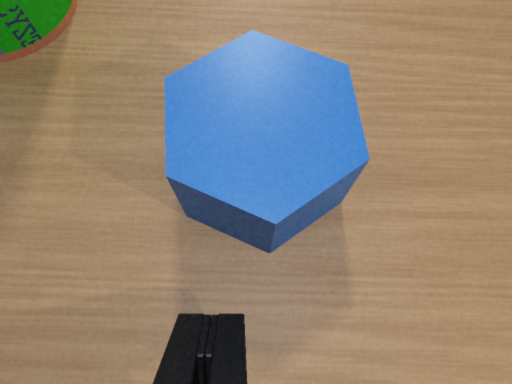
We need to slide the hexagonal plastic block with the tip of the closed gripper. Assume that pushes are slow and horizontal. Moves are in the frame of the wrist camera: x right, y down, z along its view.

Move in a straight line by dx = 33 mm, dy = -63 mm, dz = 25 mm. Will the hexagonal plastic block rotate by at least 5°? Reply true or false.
true
